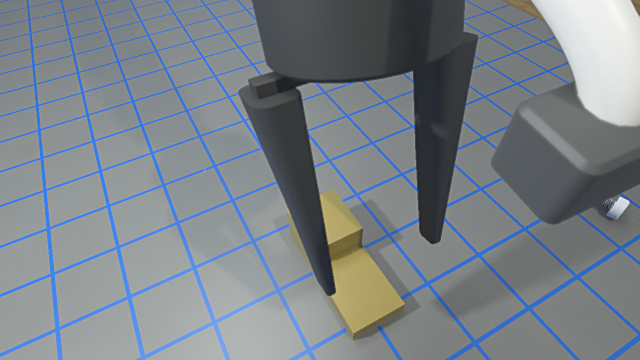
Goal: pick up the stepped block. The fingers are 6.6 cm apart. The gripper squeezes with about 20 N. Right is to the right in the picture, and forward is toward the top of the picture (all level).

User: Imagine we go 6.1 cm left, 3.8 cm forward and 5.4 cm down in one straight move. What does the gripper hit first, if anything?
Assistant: The stepped block
